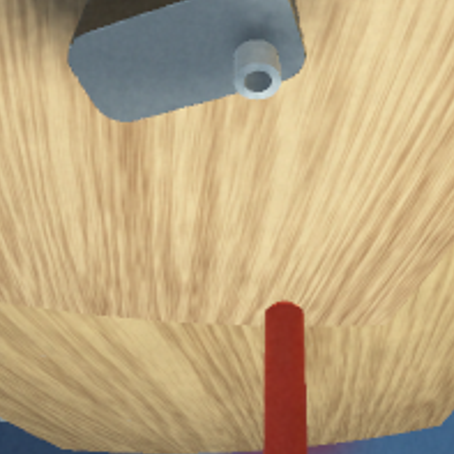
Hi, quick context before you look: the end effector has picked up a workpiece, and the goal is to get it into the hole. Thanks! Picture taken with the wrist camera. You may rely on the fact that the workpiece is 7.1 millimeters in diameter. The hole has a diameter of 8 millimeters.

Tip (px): [284, 306]
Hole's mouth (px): [257, 81]
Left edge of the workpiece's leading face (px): [271, 307]
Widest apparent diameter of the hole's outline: 28 px
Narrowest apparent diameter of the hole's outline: 21 px
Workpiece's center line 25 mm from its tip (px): [285, 437]
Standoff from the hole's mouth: 72.8 mm
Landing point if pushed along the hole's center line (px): [262, 63]
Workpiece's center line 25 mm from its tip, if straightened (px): [296, 437]
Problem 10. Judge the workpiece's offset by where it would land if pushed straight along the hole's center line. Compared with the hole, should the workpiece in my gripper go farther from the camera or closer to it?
It should go farther from the camera.
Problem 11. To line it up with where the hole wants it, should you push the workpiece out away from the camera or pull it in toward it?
Push out
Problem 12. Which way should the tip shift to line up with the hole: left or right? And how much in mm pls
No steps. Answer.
Left, 1.7 mm
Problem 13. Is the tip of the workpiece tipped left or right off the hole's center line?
Right
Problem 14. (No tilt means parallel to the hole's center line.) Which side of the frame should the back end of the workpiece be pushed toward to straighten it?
Right
